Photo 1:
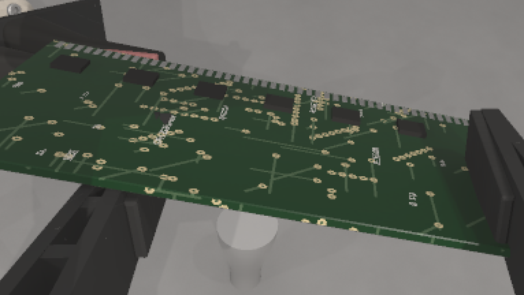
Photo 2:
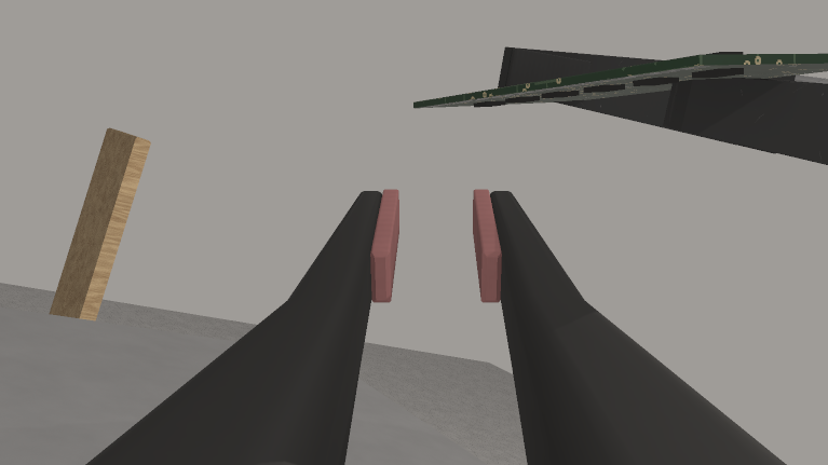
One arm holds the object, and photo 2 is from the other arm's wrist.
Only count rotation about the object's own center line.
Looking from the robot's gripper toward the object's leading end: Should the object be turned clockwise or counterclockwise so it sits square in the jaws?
counterclockwise
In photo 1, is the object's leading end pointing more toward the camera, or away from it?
away
